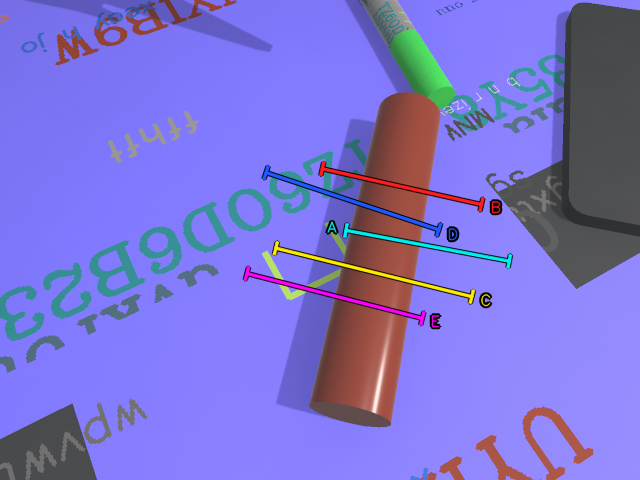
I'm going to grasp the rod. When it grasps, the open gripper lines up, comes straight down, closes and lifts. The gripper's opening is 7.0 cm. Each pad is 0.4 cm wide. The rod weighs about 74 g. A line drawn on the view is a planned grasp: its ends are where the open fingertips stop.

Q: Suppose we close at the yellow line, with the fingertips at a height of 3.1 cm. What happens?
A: The fingers miss it, and close on air.
